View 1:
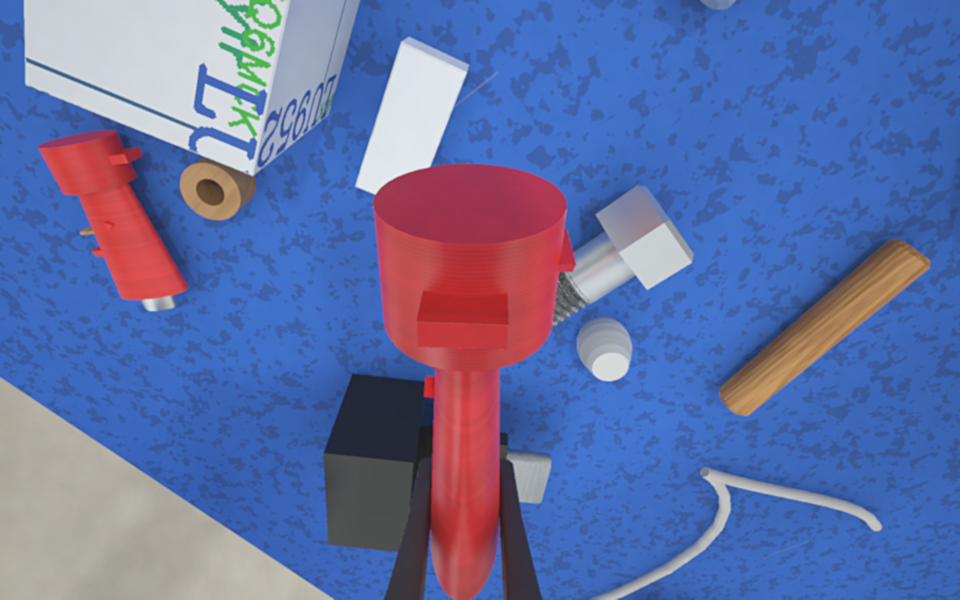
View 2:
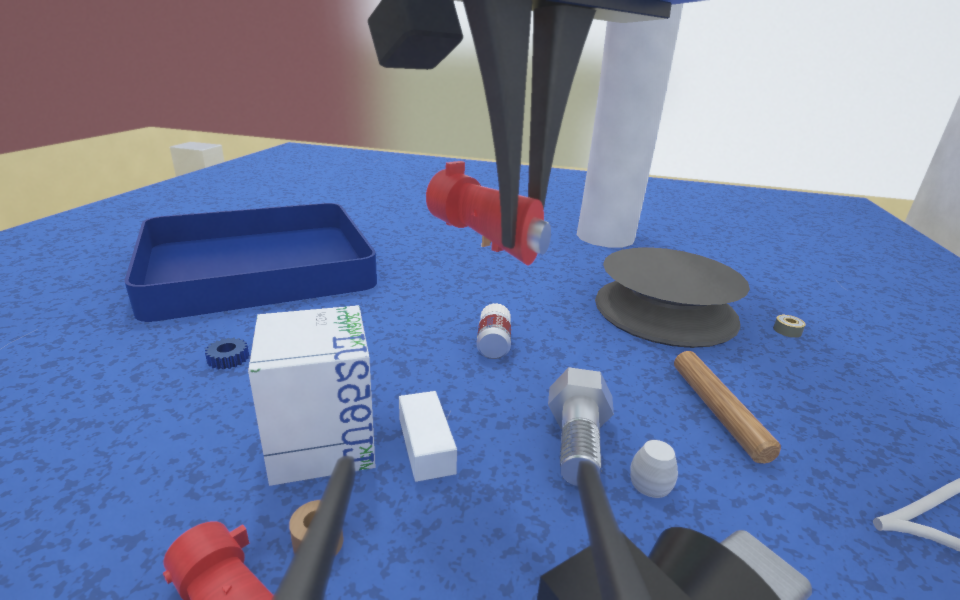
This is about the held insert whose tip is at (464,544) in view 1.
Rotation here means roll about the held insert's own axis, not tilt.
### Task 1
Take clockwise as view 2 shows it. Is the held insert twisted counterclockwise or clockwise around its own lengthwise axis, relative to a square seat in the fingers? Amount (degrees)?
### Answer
counterclockwise, 2°
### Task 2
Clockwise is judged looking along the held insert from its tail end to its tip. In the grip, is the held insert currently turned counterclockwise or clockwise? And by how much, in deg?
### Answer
clockwise, 2°
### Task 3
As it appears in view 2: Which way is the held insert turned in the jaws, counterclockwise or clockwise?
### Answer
counterclockwise
